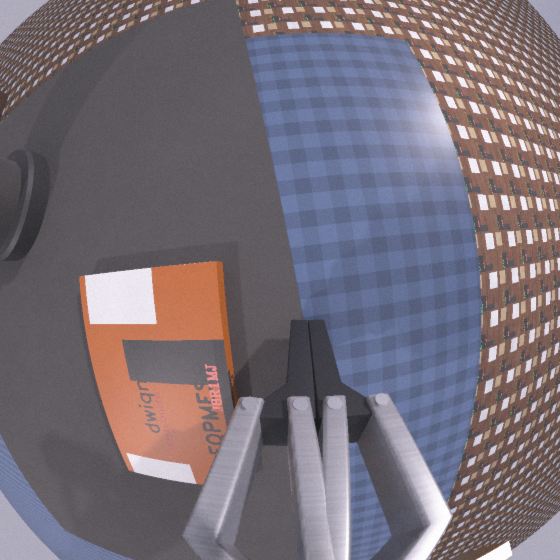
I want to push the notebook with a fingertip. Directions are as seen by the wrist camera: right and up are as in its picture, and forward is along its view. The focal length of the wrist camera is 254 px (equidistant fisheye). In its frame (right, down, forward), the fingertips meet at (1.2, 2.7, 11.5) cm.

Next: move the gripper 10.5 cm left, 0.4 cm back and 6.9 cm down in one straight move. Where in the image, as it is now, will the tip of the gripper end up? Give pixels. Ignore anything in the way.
(124, 440)

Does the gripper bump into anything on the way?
Yes

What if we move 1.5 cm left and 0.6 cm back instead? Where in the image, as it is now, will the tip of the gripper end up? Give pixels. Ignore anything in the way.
(272, 341)
